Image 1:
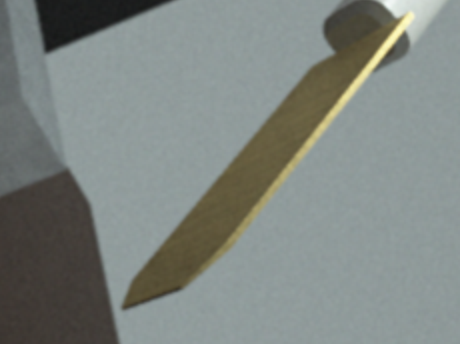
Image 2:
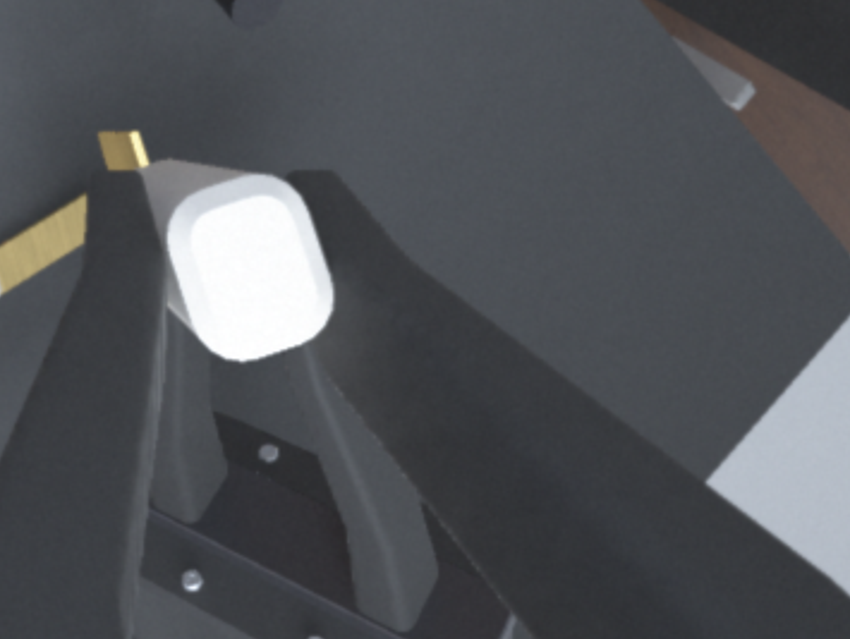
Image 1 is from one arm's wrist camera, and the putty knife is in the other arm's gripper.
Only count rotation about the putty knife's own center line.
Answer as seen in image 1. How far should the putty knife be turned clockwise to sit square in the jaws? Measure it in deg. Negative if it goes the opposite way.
-18
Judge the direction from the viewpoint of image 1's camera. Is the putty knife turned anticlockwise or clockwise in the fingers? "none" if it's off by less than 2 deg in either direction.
Clockwise
